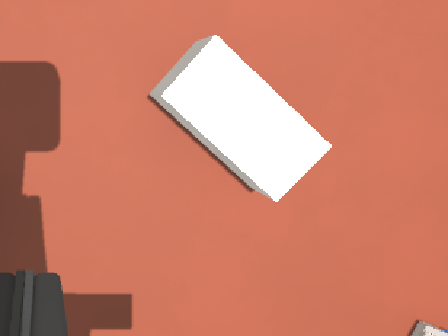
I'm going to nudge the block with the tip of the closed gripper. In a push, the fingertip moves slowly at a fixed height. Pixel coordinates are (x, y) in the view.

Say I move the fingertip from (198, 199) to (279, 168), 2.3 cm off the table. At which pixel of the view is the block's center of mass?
(235, 118)

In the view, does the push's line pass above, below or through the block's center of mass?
Below it

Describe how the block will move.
It slides, and turns counterclockwise by about 30° (seen from above).
